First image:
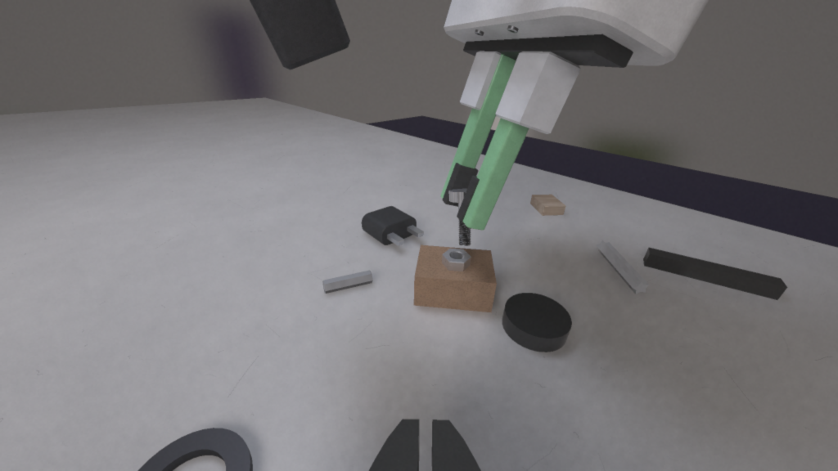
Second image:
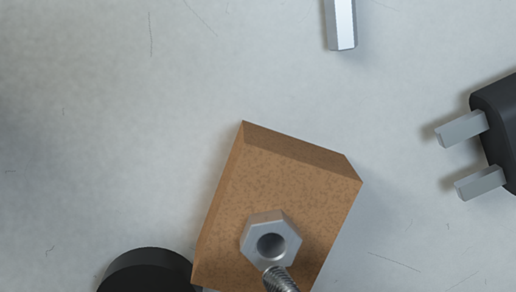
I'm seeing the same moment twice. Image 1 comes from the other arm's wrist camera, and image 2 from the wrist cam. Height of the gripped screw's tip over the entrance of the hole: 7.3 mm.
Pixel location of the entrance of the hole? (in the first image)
(456, 255)

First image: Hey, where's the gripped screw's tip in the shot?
(464, 244)

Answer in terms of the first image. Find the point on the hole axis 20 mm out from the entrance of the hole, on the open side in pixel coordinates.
(459, 228)

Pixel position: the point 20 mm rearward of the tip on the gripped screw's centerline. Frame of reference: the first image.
(464, 214)

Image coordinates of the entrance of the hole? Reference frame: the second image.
(271, 246)

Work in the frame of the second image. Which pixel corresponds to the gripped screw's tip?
(274, 276)

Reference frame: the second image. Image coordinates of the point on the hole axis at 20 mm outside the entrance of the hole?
(278, 290)

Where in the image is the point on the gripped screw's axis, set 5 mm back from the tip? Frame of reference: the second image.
(280, 286)

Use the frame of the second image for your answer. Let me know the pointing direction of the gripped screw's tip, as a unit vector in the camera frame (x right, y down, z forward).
[-0.32, -0.32, 0.89]

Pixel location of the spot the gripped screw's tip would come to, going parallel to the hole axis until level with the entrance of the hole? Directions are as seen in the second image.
(272, 261)

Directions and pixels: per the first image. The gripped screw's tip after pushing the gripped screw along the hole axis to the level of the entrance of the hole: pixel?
(463, 254)

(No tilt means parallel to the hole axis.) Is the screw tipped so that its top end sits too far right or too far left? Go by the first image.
left

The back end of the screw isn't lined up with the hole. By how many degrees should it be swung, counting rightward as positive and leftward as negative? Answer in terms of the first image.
+6°

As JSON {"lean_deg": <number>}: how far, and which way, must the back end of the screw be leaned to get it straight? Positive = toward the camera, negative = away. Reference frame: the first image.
{"lean_deg": 14}

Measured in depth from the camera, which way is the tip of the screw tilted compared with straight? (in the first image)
Toward the camera

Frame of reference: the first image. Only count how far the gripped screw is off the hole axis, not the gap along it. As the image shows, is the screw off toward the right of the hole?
Yes

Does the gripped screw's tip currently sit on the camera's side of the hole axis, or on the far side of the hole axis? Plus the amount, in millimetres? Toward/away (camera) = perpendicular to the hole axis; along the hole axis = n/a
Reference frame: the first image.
2.2 mm to the far side

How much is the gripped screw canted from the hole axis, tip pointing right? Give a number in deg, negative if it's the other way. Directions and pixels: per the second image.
-15
